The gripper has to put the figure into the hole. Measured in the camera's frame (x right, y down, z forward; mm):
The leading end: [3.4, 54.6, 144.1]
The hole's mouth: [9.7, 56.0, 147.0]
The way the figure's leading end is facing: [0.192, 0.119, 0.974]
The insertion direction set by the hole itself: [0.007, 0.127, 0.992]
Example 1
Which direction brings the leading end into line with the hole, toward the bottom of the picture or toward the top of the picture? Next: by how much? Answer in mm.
Down, 1 mm
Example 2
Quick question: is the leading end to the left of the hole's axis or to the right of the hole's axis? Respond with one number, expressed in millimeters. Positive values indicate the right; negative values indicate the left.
-6
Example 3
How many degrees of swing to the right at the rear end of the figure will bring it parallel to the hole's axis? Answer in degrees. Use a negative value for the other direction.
11
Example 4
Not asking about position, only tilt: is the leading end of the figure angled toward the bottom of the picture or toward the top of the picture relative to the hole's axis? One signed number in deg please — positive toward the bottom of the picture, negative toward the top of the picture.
0
